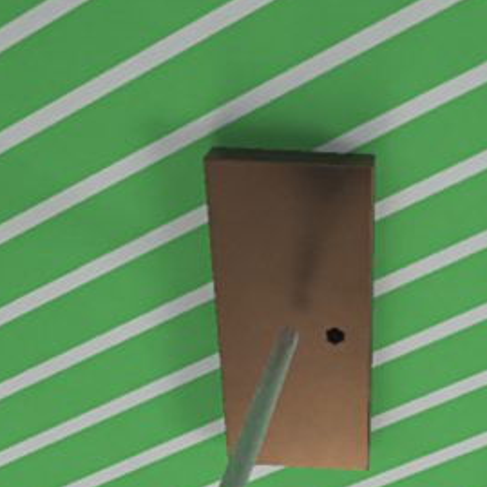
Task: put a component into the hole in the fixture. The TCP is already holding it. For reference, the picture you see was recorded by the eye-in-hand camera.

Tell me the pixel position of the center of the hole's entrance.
[334, 336]
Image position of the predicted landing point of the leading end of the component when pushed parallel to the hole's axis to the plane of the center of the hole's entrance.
[294, 318]
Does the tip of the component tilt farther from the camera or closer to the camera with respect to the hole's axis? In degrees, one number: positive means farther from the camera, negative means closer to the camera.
+3
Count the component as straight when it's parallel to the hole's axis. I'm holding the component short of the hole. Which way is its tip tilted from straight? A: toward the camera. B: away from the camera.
B
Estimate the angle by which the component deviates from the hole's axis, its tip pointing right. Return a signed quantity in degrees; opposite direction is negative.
+1
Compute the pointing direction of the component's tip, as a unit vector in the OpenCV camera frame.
[0.03, -0.44, 0.90]
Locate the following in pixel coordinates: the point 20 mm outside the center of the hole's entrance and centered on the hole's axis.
[325, 377]
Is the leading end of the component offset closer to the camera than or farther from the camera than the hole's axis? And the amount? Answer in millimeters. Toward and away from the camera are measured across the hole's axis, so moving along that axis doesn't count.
closer, 2 mm
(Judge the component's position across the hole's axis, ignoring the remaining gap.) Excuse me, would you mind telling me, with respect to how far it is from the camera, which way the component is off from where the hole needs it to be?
Too near the camera
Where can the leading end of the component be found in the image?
[289, 333]
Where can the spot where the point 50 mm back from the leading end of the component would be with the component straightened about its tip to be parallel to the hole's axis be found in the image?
[250, 455]
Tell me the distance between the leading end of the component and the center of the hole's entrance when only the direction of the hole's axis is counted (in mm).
8 mm
